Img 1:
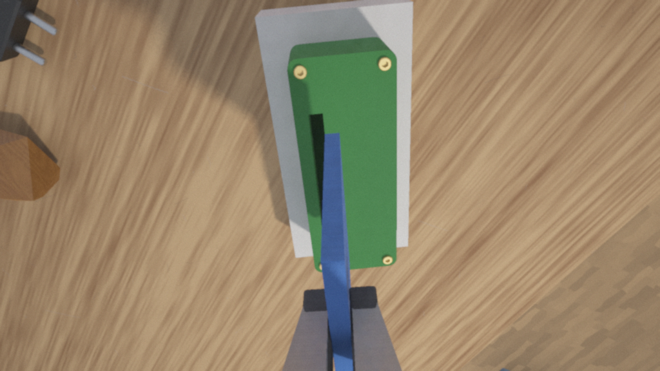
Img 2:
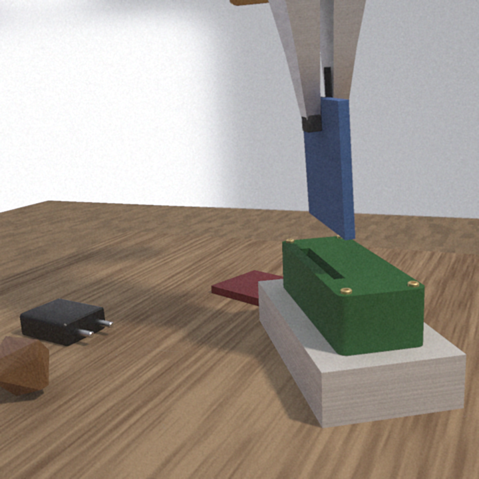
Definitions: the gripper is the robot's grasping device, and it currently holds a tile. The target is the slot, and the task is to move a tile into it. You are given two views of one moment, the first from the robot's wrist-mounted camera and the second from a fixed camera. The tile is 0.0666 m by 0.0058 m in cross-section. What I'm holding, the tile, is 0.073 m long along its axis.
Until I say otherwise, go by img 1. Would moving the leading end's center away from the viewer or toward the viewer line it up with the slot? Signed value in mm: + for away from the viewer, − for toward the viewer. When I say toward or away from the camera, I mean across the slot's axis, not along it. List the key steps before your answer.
Img 1: leading end at (338, 201), slot at (322, 178)
Img 2: leading end at (330, 224), slot at (320, 262)
Let g be the gap along the axis, d the offset away from img 1's camera, and s the offset to the right in img 1
s ≈ 6.2 mm
In img 1 it looks 10.6 mm out along the axis: 0.49 g + 0.87 d - 0.03 s = 10.6
In img 2 it looks 21.9 mm out along the axis: 0.96 g - 0.27 d + 0.08 s = 21.9
Solving: g = 22.3 mm, d = -0.1 mm
So: 0.1
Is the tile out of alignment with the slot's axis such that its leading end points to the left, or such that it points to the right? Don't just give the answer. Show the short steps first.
Leading end at (338, 201)
50 mm back along its center line: (340, 286)
If it were straight, that would be at (349, 281)
The difference has a component of 8.9 px to the left
At about 2.97 px/mm, that's 8.9 / 2.97 = 3.0 mm
Its tail end leans asin(3.0 / 50) = 3° that way, so its leading end points to the right
So: Right
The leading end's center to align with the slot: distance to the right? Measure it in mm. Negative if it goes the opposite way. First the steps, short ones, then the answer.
Leading end at (338, 201), slot at (322, 178)
Gap along the axis ≈ 22.2 mm
Pushed straight in, it lands at (335, 177)
Its miss has a component of 12.5 px to the right
Scale that way ≈ 2.02 px/mm
Offset = 12.5 / 2.02 = 6.2 mm
So: -6.2
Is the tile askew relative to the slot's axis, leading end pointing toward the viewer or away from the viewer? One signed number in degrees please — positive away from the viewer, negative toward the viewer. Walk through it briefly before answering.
Leading end at (338, 201)
50 mm back along its center line: (340, 286)
If it were straight, that would be at (349, 281)
The difference has a component of 3.9 px away from the viewer
At about 2.18 px/mm, that's 3.9 / 2.18 = 1.8 mm
Its tail end leans asin(1.8 / 50) = 2° that way, so its leading end points toward the viewer
So: -2
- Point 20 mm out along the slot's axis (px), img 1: (324, 200)
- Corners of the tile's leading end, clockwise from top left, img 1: (324, 133), (339, 132), (349, 256), (337, 257)
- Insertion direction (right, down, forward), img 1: [-0.06, -0.50, 0.86]
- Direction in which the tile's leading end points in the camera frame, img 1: [0.00, -0.54, 0.84]
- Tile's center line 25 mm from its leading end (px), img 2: (327, 183)
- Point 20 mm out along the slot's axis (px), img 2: (320, 229)
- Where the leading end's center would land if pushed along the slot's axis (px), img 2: (330, 261)
